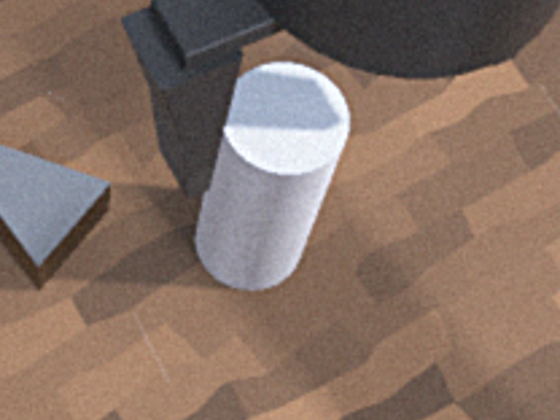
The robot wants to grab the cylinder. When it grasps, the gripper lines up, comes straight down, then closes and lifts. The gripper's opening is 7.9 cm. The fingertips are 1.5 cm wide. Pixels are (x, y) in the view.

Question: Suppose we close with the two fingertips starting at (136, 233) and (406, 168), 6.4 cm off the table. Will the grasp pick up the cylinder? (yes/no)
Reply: no
